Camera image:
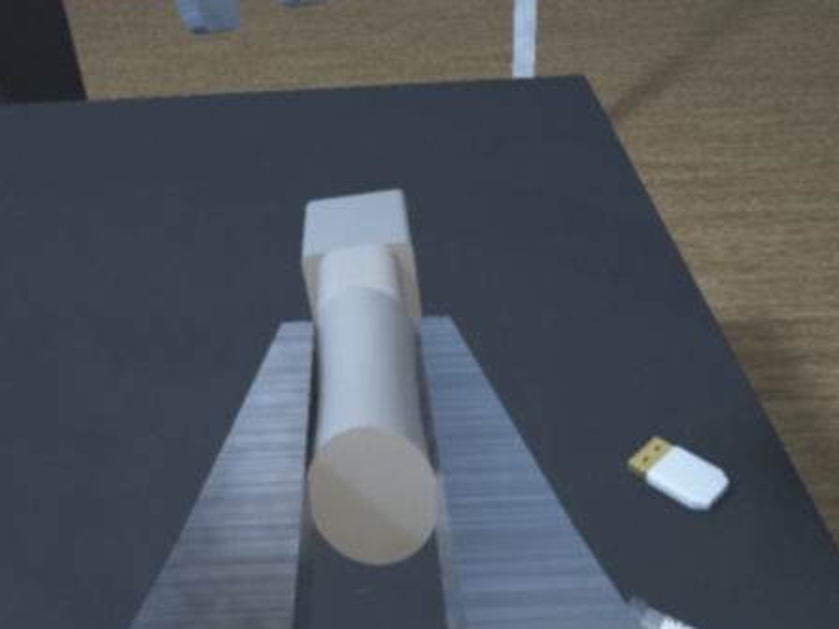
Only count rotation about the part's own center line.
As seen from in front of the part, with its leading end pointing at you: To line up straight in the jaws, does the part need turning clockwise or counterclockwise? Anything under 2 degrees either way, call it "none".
counterclockwise
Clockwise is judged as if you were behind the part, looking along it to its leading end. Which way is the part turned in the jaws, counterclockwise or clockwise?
counterclockwise
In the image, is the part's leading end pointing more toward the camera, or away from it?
away
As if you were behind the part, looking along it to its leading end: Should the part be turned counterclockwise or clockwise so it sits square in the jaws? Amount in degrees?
6 degrees clockwise
